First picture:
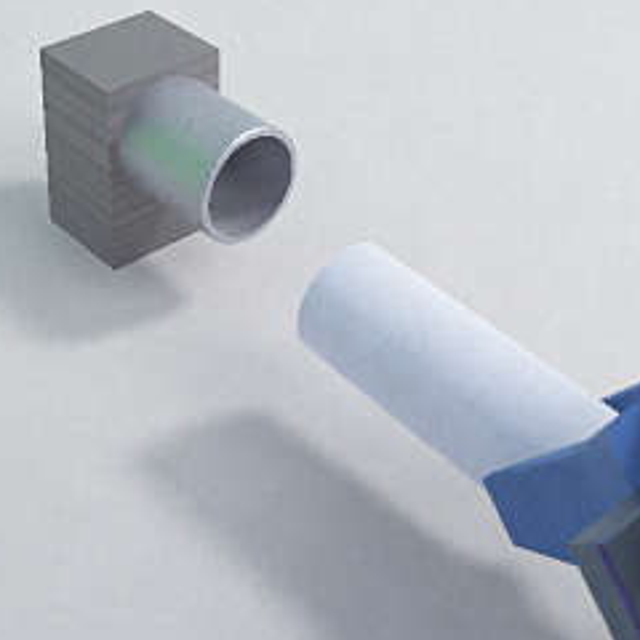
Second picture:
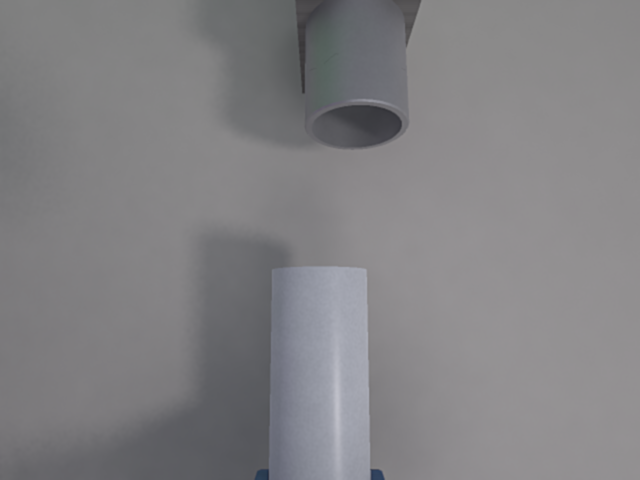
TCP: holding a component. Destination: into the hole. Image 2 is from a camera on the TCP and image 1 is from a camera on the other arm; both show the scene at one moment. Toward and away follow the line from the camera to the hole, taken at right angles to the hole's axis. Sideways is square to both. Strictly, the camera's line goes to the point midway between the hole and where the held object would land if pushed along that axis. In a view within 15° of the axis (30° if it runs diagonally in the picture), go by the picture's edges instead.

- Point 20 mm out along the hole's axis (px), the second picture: (357, 196)
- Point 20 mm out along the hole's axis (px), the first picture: (312, 226)
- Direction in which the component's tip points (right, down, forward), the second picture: [0.00, -0.99, 0.14]

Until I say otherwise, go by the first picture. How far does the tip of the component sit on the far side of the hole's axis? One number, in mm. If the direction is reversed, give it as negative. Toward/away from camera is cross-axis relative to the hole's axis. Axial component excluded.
-5.8

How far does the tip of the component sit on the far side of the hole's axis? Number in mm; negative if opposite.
-5.8
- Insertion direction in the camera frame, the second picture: [0.00, -0.98, 0.20]

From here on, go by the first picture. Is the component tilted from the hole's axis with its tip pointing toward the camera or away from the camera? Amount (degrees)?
2.4 deg toward

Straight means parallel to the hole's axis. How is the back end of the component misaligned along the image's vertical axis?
Tilted down
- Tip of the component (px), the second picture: (319, 270)
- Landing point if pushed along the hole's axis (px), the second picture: (319, 131)
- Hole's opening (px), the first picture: (251, 186)
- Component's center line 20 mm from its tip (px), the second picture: (319, 347)
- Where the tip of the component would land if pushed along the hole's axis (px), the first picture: (216, 210)
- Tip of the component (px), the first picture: (342, 296)
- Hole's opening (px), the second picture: (356, 128)
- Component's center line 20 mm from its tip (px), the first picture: (415, 352)

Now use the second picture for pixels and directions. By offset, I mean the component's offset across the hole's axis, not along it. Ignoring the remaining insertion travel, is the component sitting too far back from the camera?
Yes.

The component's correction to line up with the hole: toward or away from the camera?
Toward
